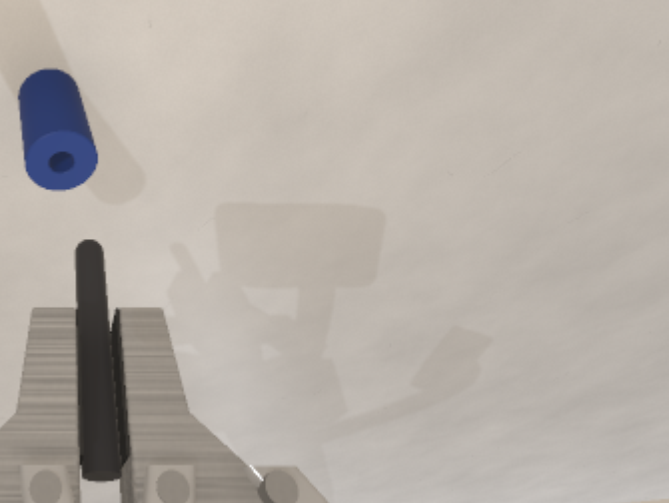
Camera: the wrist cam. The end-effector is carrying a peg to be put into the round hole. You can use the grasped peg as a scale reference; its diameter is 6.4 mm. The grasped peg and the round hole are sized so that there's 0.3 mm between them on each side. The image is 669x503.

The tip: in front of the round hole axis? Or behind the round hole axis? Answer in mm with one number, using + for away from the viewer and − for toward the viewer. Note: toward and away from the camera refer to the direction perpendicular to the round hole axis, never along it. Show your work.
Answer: Tip at (88, 242), round hole at (61, 163)
Gap along the axis ≈ 32.2 mm
Pushed straight in, it lands at (70, 159)
Its miss has a component of 1.7 px toward the viewer
Scale that way ≈ 2.94 px/mm
Offset = 1.7 / 2.94 = 0.6 mm
So: -0.6

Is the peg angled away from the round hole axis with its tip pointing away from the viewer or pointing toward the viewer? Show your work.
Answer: Tip at (88, 242)
30 mm back along its center line: (95, 369)
If it were straight, that would be at (114, 359)
The difference has a component of 8.3 px away from the viewer
At about 2.91 px/mm, that's 8.3 / 2.91 = 2.9 mm
Its rear end leans asin(2.9 / 30) = 6° that way, so its tip points toward the viewer
So: Toward

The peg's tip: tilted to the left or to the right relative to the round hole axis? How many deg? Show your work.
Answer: Tip at (88, 242)
30 mm back along its center line: (95, 369)
If it were straight, that would be at (114, 359)
The difference has a component of 20.3 px to the left
At about 5.47 px/mm, that's 20.3 / 5.47 = 3.7 mm
Its rear end leans asin(3.7 / 30) = 7° that way, so its tip points to the right
So: 7° right

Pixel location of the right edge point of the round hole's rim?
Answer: (74, 160)

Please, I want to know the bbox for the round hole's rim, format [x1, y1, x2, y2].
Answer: [49, 152, 74, 173]

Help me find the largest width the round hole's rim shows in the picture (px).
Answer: 25

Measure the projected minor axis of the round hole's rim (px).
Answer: 20

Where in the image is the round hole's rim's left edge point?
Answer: (49, 165)

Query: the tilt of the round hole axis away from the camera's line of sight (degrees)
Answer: 36

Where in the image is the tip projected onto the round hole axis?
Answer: (77, 246)
